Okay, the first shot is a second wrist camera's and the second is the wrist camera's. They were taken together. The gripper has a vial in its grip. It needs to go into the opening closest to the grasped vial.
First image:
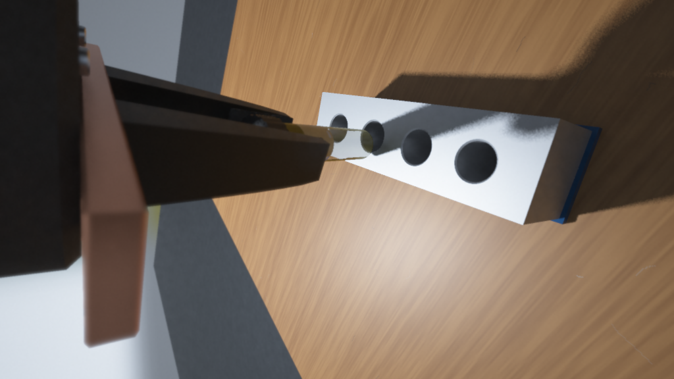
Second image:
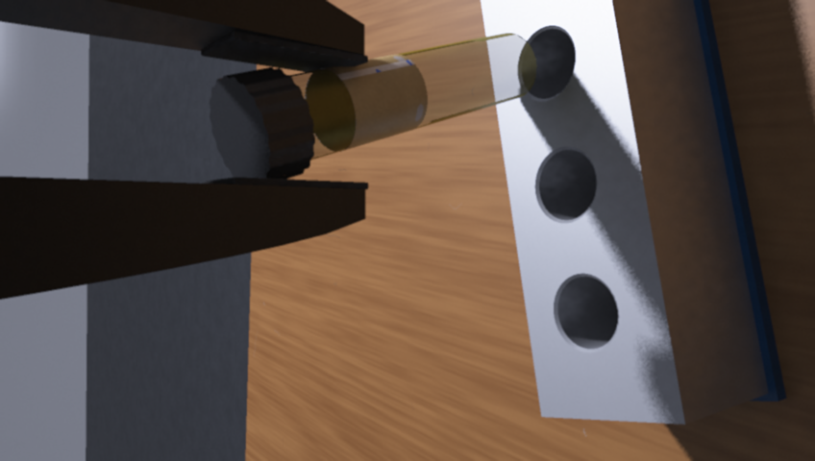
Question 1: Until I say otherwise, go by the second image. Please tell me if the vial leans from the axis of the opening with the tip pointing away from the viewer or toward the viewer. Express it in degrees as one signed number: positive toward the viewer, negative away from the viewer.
-8
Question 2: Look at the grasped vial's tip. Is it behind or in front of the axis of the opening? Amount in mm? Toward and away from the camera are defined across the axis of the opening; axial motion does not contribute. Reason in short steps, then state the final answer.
The second image: tip at (512, 65), opening at (545, 63)
The first image: tip at (361, 144), opening at (371, 136)
Let g be the gap along the axis, d the offset away from the second image's camera, and s the offset downward in the second image
s ≈ 1.9 mm
In the second image it looks 6.9 mm out along the axis: 0.67 g + 0.75 d - 0.01 s = 6.9
In the first image it looks 4.6 mm across the axis (down is positive): 0.83 d + 0.56 s = 4.6
Solving: g = 5.6 mm, d = 4.3 mm
=> behind, 4.3 mm
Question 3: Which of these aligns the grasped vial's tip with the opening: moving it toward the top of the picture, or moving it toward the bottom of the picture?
up
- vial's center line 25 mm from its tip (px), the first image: (332, 144)
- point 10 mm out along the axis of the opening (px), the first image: (357, 134)
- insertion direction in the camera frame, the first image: [0.79, -0.01, 0.62]
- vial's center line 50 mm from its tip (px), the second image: (334, 109)
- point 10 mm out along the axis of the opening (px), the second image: (514, 56)
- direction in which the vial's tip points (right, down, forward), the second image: [0.73, -0.31, 0.61]
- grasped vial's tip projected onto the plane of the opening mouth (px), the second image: (529, 69)
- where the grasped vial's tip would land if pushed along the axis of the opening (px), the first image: (369, 145)
